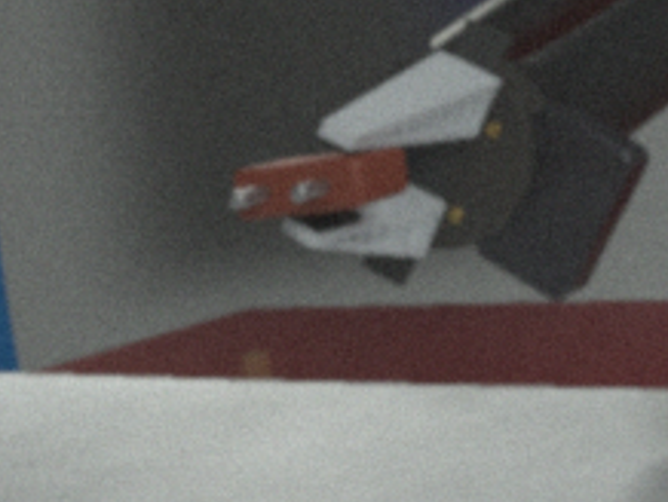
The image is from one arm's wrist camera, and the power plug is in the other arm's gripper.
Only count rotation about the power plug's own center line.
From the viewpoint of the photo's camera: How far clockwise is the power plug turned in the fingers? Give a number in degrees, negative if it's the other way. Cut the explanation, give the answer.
-31

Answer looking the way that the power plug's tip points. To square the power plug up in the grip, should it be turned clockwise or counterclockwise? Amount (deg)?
31 deg counterclockwise

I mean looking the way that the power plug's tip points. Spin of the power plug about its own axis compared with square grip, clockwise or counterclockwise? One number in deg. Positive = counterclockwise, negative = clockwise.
-31

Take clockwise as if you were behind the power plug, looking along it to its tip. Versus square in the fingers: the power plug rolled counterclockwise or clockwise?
Clockwise
